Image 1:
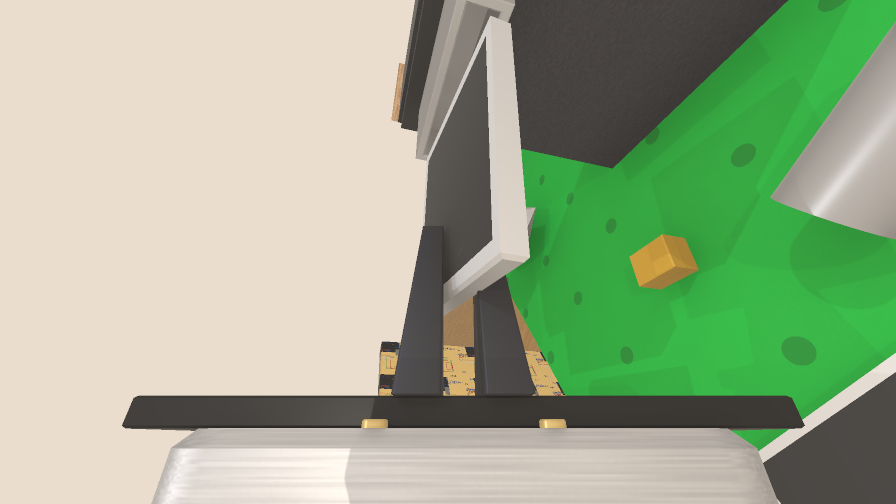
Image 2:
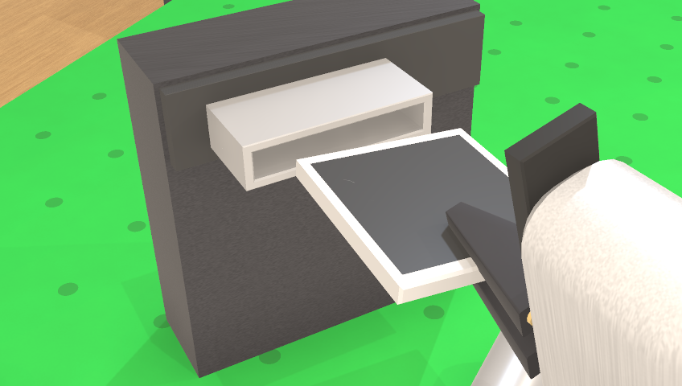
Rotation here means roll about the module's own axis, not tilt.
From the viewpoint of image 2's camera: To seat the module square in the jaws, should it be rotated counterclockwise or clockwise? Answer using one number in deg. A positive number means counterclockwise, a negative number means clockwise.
19

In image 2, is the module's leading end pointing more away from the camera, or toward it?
Away

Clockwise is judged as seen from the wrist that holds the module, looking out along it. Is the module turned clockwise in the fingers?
Yes

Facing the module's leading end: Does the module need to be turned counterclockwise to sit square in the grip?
No
